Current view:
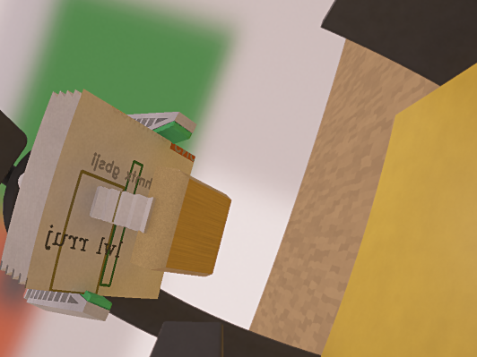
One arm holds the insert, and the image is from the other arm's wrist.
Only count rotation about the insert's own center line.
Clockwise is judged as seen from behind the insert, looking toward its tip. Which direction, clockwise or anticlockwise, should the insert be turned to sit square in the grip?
Anticlockwise

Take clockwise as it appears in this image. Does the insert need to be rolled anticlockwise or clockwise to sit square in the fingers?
Clockwise

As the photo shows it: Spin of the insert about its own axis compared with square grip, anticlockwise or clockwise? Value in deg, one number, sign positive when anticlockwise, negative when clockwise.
12
